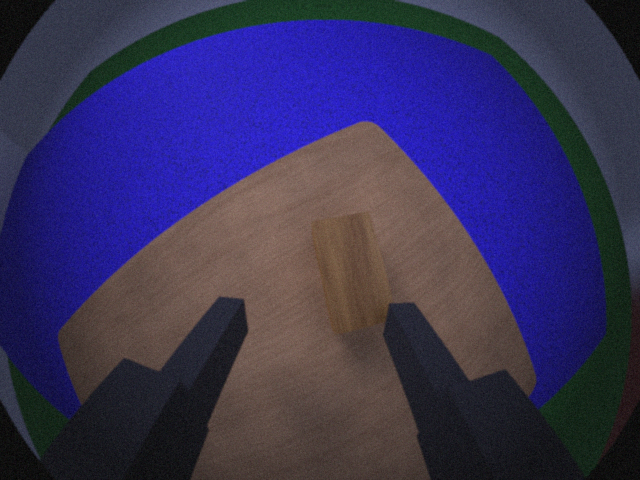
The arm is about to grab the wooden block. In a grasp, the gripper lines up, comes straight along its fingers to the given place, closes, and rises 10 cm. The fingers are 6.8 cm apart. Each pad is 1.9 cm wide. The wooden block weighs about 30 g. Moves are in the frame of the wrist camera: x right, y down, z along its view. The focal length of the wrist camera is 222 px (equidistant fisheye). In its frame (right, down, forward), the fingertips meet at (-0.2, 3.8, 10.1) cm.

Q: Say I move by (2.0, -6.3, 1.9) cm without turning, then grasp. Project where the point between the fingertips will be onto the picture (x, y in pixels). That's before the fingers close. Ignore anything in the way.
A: (352, 193)

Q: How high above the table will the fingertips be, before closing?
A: 2.8 cm

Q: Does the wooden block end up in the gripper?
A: No.
